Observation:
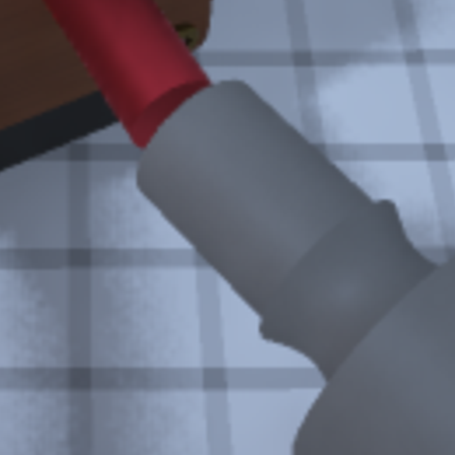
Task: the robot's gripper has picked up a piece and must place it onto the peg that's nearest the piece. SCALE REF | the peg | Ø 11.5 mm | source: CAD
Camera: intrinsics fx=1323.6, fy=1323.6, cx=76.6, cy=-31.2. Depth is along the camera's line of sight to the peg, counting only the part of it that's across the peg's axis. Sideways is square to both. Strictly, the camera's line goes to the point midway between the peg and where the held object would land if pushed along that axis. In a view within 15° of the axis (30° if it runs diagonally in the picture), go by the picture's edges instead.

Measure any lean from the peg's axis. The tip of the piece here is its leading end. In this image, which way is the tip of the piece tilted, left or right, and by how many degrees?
Left, 10.8 degrees
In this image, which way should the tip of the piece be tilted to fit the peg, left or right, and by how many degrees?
Right, 10.8 degrees
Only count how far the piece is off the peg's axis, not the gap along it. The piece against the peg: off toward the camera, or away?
toward the camera
